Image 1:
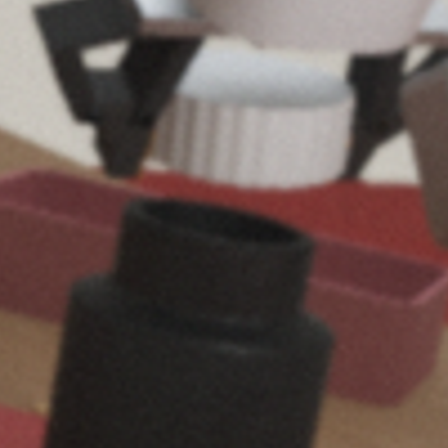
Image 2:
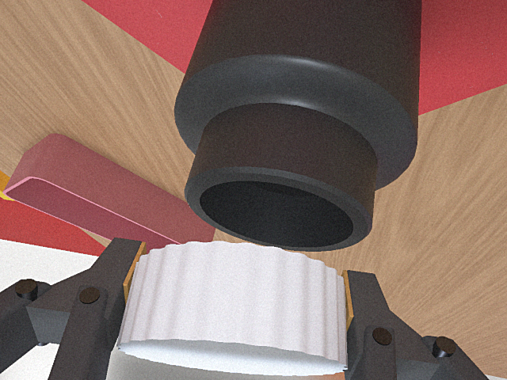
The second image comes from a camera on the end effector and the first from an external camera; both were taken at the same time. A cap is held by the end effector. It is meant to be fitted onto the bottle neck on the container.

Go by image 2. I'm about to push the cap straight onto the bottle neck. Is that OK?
Not yet. Swing the cap's tail end 7 deg left and 4 deg farther from the camera, pivoting on its leading end. Shift the cap 5.8 mm right and 7.5 mm closer to the camera. Then push it straight on.
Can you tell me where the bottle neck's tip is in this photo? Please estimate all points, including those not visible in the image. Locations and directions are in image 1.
(220, 221)
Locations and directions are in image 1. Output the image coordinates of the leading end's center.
(239, 153)
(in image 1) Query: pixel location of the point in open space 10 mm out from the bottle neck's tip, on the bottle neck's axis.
(227, 185)
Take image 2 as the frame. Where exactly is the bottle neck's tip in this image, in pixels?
(274, 219)
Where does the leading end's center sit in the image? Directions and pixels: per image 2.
(240, 281)
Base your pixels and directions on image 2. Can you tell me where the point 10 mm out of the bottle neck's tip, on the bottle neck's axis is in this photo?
(267, 252)
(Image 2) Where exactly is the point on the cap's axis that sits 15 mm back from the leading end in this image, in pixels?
(234, 337)
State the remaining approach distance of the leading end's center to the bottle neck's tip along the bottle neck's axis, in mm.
17.5 mm
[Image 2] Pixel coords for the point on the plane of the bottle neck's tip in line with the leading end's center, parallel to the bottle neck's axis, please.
(253, 224)
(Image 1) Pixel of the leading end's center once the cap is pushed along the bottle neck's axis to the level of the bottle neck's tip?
(227, 216)
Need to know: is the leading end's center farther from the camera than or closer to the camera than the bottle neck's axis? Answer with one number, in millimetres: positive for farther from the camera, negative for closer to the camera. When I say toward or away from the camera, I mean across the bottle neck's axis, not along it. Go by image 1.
+9.4
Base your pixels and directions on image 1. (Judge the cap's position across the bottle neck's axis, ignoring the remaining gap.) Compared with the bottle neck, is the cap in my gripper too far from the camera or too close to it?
It's too far from the camera.
